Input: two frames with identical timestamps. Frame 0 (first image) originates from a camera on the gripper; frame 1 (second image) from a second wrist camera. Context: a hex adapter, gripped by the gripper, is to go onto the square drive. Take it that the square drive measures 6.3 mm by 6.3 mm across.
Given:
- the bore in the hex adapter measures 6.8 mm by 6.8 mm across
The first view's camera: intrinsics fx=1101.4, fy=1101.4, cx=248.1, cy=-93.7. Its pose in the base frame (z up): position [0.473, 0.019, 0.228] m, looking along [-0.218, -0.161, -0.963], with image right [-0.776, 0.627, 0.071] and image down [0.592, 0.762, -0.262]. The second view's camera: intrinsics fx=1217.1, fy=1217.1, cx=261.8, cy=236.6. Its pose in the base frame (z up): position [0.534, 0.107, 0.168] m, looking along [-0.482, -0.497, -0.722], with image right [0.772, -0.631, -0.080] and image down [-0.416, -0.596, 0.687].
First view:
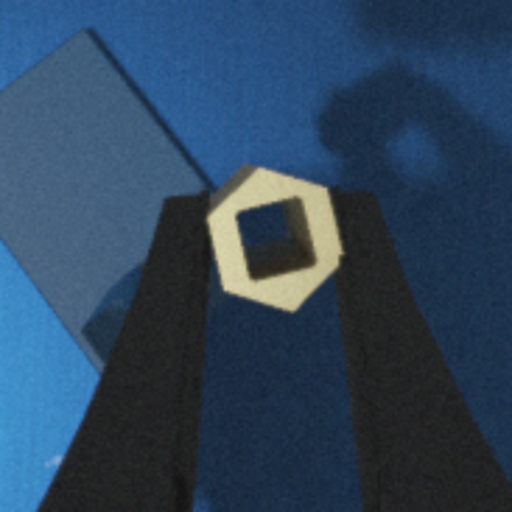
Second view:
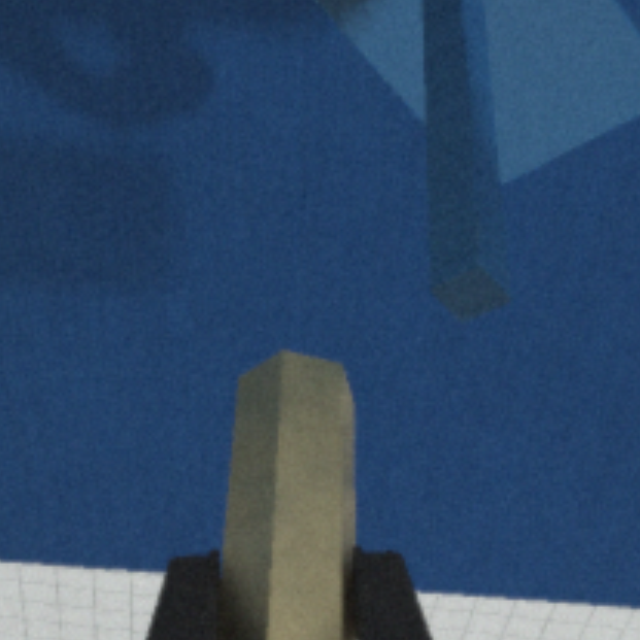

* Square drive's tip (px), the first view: [114, 333]
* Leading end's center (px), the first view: [256, 216]
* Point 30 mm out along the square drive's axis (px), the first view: [101, 367]
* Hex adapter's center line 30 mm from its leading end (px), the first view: [271, 232]
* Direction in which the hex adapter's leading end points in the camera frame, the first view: [-0.04, 0.22, 0.98]
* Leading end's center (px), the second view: [296, 389]
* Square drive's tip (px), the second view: [470, 295]
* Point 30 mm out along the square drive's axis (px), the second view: [485, 546]
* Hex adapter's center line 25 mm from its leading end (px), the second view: [288, 583]
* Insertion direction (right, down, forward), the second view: [0.08, -0.69, 0.72]
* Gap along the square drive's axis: 2.2 mm
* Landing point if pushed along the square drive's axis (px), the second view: [297, 374]
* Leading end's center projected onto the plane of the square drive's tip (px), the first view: [255, 216]

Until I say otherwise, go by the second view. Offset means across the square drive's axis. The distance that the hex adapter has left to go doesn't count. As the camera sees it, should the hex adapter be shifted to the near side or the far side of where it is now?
the near side

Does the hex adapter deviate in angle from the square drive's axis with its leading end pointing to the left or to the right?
Left

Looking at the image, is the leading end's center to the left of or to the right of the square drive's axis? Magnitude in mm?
Left, 18.5 mm

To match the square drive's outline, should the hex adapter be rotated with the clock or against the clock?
against

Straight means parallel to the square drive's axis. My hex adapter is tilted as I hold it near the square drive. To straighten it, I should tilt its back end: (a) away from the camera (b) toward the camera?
a

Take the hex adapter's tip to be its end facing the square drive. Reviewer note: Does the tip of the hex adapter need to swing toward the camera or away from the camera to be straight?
The tip needs to swing 3° toward the camera.
